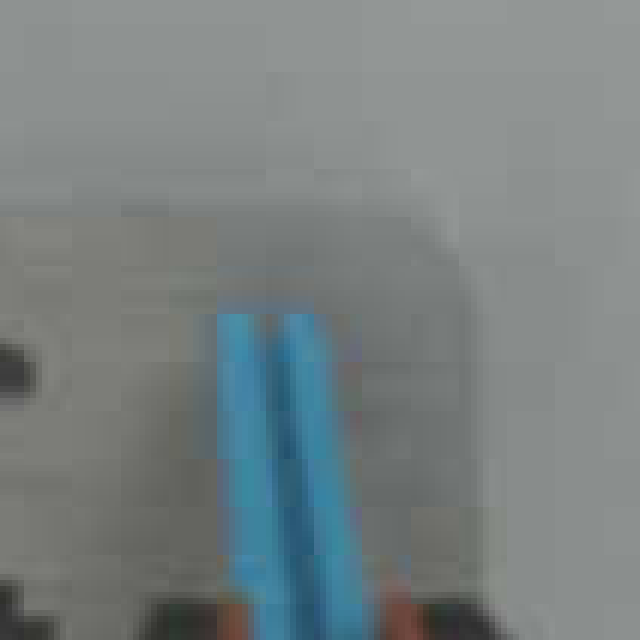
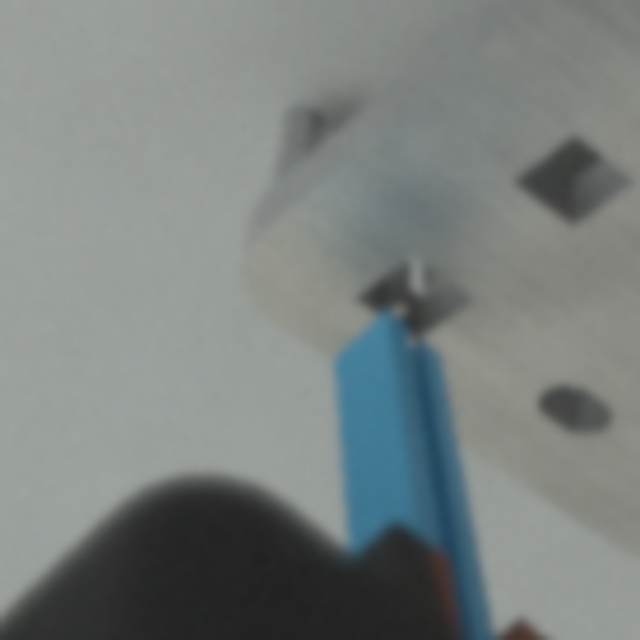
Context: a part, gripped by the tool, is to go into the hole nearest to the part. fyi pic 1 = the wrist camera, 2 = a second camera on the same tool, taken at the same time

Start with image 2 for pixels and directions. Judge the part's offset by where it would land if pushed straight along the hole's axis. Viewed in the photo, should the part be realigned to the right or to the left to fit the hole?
Right
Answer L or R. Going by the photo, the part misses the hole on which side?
L
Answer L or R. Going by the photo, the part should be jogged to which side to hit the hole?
R
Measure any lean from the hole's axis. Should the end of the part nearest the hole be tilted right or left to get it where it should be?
right
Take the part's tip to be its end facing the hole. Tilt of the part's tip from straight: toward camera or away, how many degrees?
Away, 18°
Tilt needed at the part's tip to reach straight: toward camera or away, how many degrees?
Toward, 18°
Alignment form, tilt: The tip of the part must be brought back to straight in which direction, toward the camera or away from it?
The tip must be brought back 18° toward the camera.
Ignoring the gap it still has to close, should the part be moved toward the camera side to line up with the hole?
Yes
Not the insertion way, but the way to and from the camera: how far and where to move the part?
2 mm closer to the camera
